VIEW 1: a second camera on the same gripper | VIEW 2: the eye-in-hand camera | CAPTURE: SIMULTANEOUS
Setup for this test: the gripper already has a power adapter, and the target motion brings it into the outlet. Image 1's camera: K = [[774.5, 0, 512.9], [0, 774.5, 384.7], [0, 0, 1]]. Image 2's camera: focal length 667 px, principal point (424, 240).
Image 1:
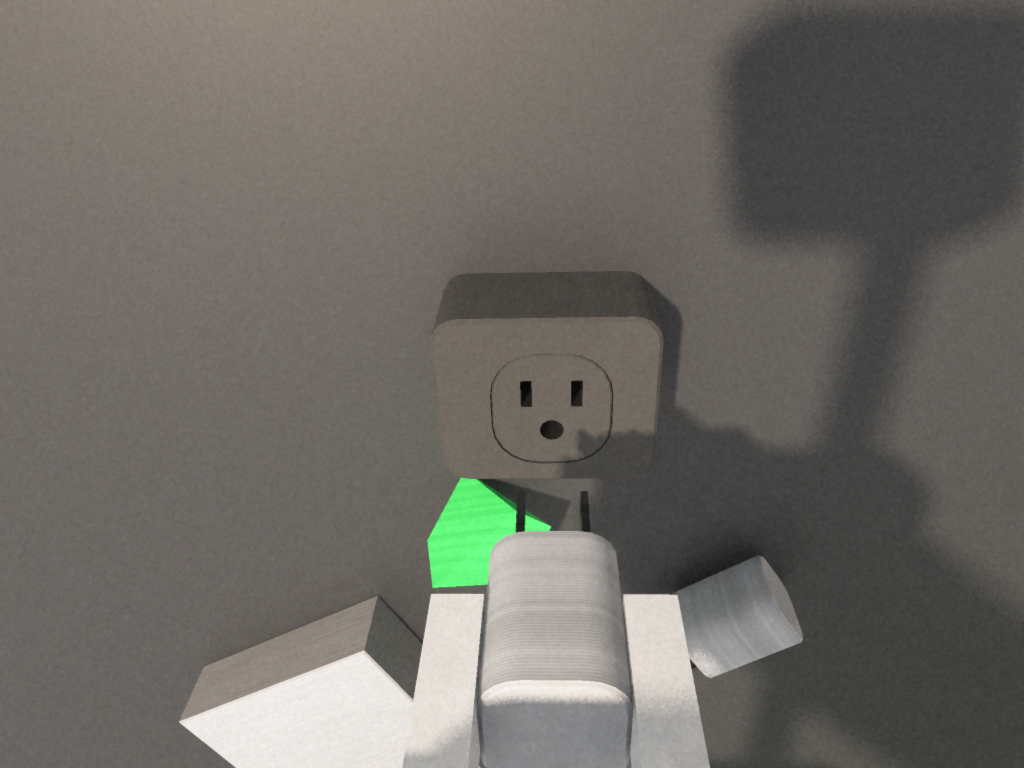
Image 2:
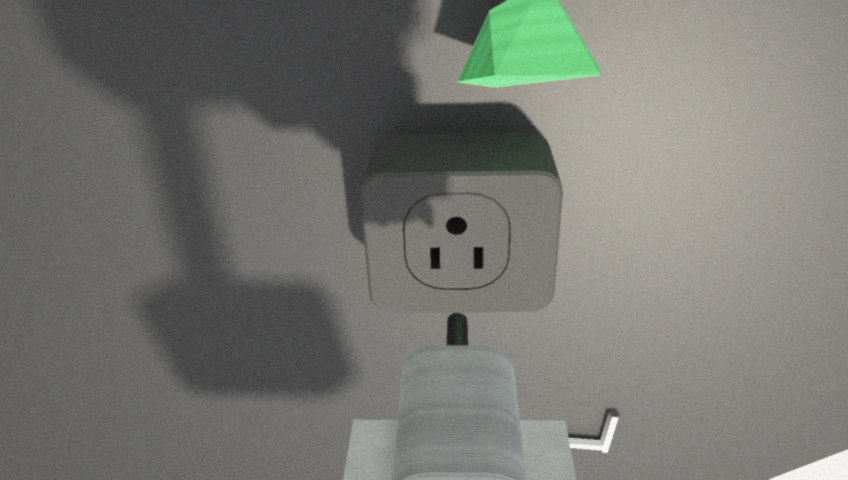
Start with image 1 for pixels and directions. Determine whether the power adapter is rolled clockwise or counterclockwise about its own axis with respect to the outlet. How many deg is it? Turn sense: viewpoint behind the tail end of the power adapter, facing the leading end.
0°
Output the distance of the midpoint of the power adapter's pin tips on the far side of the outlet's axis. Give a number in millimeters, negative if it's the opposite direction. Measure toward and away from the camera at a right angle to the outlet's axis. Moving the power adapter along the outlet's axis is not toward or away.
-0.5
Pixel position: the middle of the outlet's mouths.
(551, 411)
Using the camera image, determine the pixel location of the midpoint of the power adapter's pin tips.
(552, 520)
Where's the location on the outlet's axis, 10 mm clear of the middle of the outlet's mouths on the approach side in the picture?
(551, 433)
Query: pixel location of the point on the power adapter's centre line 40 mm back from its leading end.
(554, 685)
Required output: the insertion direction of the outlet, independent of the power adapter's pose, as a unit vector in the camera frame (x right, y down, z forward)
[0.04, -0.53, 0.85]
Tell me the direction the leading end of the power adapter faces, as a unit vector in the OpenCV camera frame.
[0.04, -0.53, 0.85]
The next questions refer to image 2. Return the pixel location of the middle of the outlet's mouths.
(456, 243)
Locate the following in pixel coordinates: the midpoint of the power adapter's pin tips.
(457, 338)
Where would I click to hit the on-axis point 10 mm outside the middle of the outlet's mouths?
(456, 262)
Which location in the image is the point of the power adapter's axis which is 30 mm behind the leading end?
(458, 437)
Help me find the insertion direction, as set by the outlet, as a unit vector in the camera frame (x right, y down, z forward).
[0.04, -0.53, 0.85]
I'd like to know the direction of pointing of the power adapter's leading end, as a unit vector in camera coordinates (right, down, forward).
[0.04, -0.53, 0.85]
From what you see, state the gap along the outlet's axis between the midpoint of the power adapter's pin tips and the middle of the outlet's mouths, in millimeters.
41.8 mm
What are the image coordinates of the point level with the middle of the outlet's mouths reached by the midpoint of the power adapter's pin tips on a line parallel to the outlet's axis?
(456, 244)
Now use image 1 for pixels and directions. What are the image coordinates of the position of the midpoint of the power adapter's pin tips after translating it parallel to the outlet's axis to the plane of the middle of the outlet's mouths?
(551, 409)
